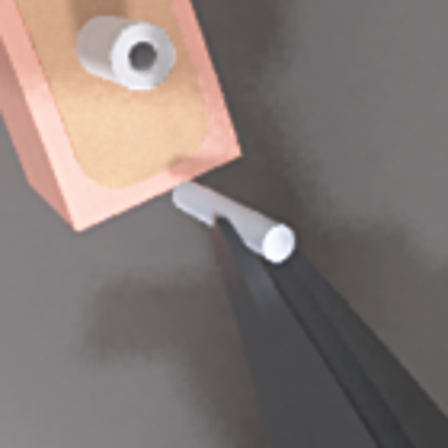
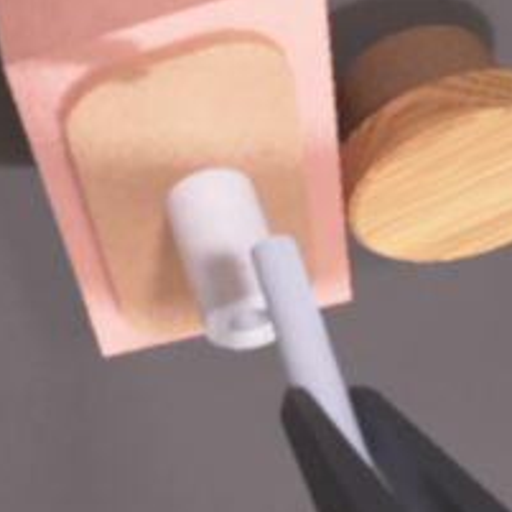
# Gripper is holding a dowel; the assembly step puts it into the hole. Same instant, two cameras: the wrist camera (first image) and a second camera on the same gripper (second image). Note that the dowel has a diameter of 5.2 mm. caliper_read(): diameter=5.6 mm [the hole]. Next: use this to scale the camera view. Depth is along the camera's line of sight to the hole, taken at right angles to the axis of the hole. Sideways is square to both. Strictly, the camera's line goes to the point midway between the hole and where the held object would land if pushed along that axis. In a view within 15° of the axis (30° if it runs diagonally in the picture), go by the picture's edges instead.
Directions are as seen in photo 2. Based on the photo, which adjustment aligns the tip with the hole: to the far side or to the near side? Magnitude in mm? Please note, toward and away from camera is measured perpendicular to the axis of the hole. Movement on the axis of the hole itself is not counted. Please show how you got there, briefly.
Photo 2: tip at x=272, y=249, hole at x=251, y=323
Photo 1: tip at x=185, y=194, hole at x=143, y=56
Let g be the gap along the axis, d the offset away from photo 2's camera, and s the offset to the right in photo 2
s ≈ 5.4 mm
In photo 2 it looks -8.0 mm out along the axis: 0.83 g + 0.56 d - 0.01 s = -8.0
In photo 1 it looks 14.1 mm out along the axis: 0.35 g - 0.63 d - 0.7 s = 14.1
Solving: g = 7.0 mm, d = -24.5 mm
So: Far side, 24.5 mm

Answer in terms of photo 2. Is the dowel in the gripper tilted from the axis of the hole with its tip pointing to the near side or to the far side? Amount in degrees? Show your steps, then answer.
If it were straight, the dowel would be seen about 53° from end-on
It's seen about 54° from end-on
Its back end leans 54 - 53 = 1° to the far side, so its tip points to the near side
So: Near side, 1°
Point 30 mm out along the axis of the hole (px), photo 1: x=208, y=74
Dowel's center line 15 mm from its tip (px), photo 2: x=305, y=351
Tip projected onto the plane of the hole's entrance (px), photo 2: x=256, y=206
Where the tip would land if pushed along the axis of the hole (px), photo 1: x=171, y=185
